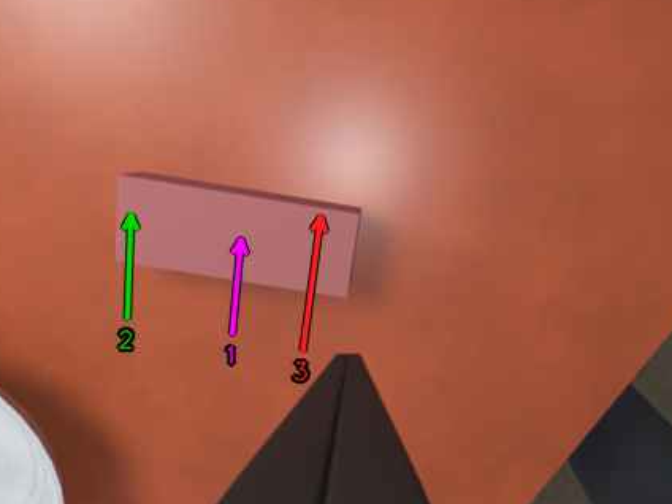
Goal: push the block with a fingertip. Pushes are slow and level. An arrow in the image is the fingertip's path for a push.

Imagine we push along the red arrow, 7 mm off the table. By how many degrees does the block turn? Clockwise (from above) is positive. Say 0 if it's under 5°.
-30
